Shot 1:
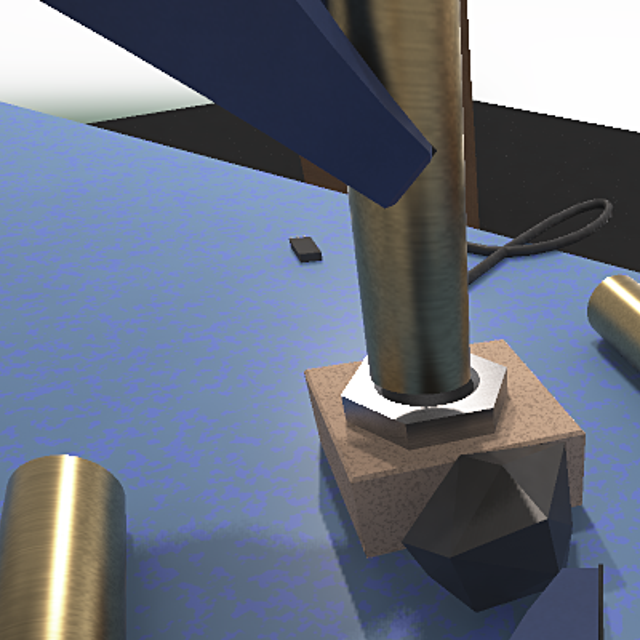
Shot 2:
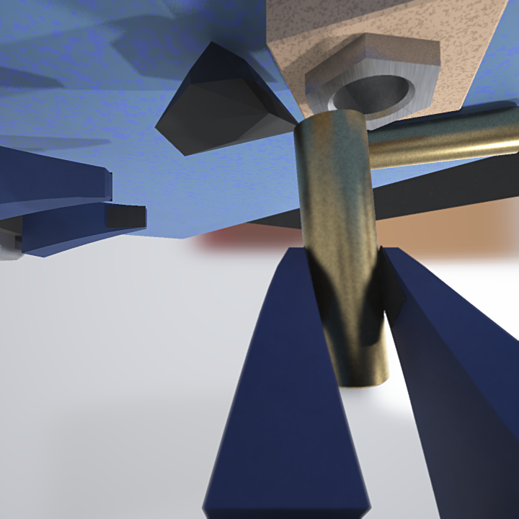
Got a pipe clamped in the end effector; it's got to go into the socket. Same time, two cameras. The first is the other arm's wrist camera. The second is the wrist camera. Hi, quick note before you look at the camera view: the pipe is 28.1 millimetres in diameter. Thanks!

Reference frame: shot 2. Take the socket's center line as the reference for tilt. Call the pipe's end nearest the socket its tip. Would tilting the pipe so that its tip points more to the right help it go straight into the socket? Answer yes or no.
yes
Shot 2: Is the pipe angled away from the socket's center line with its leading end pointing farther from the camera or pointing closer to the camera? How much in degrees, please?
Closer, 3°
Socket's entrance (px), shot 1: [427, 380]
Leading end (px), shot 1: [420, 374]
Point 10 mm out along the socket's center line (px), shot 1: [423, 349]
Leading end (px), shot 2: [328, 127]
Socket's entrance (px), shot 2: [369, 101]
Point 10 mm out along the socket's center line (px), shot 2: [370, 125]
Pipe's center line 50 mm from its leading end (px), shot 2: [340, 253]
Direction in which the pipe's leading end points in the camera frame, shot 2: [-0.08, -1.00, 0.03]
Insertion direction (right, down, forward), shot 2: [0.00, -1.00, 0.06]
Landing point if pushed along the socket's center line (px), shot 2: [328, 102]
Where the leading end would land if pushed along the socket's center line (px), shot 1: [424, 407]
